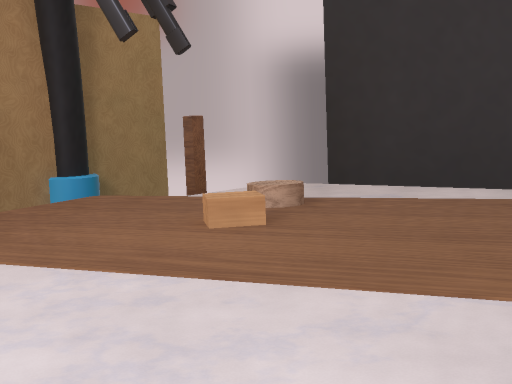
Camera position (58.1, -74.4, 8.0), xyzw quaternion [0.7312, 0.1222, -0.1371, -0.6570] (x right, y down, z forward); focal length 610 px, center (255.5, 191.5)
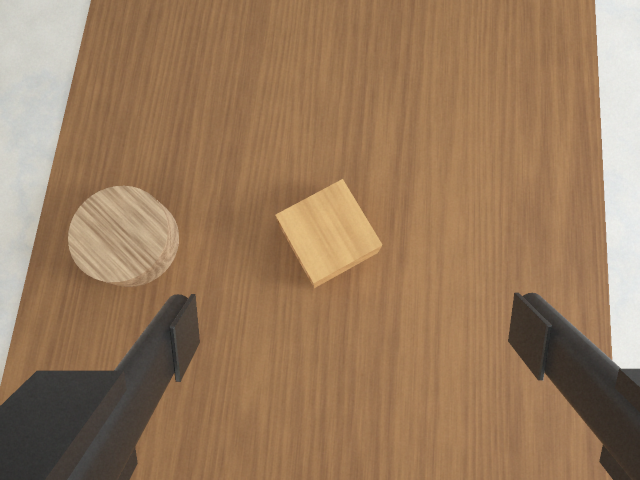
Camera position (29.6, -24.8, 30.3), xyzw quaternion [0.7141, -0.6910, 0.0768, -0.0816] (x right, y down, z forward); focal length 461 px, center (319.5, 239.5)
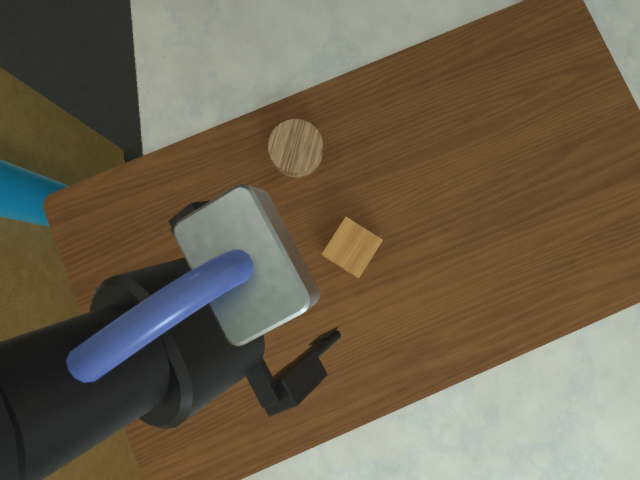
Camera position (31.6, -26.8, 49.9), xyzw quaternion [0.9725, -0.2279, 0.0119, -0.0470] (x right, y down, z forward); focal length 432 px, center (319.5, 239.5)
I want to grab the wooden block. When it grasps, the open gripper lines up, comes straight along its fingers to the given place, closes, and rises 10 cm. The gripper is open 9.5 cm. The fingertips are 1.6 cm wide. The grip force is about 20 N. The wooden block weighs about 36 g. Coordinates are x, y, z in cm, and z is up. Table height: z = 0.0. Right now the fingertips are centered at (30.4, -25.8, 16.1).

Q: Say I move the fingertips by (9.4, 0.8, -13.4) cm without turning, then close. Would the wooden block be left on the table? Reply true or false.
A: true
